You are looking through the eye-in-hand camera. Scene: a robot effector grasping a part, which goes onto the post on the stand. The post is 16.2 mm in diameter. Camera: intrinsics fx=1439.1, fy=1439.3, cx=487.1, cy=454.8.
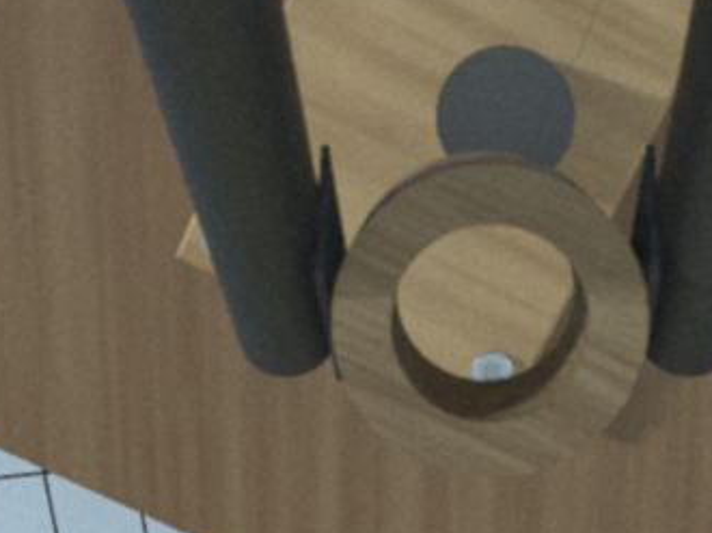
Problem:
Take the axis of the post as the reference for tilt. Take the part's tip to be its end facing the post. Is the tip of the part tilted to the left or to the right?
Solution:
The tip is tilted to the left.
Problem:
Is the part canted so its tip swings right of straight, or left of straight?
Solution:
Left
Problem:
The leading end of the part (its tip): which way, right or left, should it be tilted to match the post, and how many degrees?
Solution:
Right, 2°
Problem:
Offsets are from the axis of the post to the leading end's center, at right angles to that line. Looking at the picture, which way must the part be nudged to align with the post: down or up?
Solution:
Up
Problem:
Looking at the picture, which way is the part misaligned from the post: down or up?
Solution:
Down
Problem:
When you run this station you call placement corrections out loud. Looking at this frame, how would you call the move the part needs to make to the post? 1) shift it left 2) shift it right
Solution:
2
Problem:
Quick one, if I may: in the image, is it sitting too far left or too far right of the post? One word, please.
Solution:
left
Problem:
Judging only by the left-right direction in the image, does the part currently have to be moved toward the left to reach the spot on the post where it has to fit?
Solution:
No
